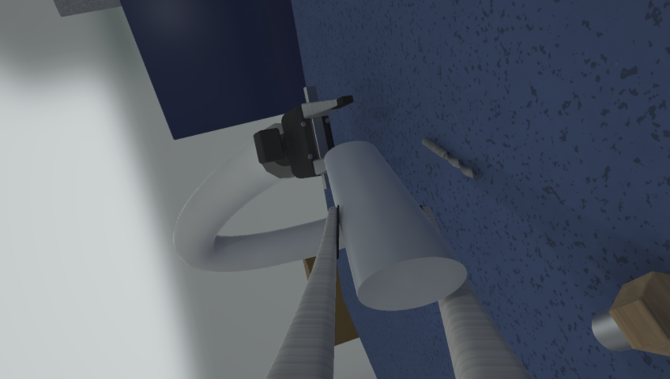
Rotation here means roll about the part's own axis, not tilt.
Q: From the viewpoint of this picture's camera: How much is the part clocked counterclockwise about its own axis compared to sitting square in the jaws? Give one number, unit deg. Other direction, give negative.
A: 10

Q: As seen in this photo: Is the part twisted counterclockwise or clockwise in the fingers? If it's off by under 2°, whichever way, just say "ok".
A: Counterclockwise

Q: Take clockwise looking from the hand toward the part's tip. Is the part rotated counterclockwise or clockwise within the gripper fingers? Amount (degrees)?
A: 10° counterclockwise

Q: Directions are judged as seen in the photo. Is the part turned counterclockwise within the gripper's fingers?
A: Yes

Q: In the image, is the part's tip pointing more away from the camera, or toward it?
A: Away
